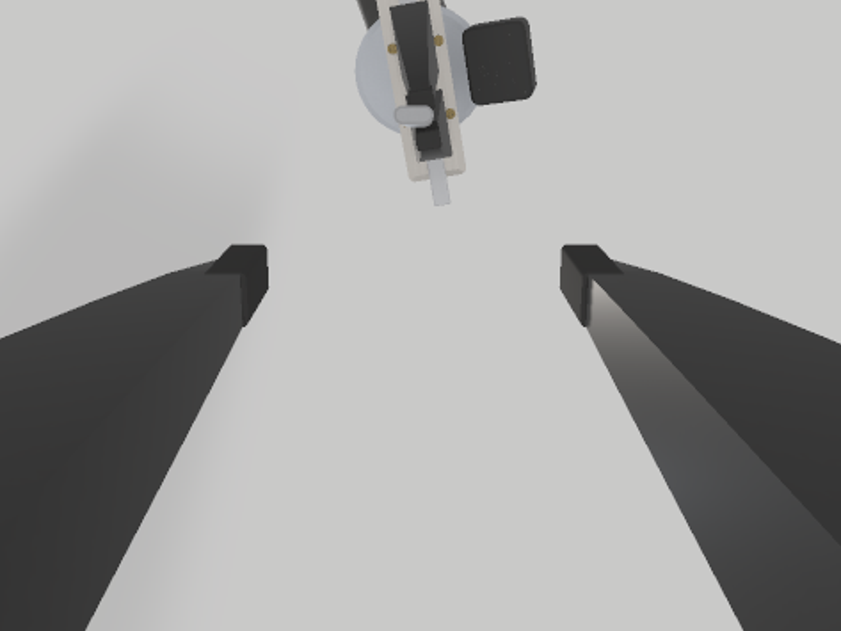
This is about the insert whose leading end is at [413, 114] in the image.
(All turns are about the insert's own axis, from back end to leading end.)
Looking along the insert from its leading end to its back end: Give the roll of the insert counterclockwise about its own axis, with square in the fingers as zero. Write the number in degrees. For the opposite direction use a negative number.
-10
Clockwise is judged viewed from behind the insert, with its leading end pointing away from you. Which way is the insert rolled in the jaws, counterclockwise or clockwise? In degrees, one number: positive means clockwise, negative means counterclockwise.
-10
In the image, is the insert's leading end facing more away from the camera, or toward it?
toward
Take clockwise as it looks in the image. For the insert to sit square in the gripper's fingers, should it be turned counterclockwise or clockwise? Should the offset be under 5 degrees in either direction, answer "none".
counterclockwise
